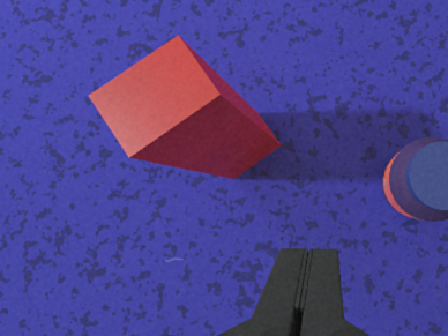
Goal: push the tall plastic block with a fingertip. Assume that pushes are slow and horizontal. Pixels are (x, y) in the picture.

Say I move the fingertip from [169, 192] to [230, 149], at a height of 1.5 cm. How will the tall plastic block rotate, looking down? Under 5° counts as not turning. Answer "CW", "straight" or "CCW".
straight
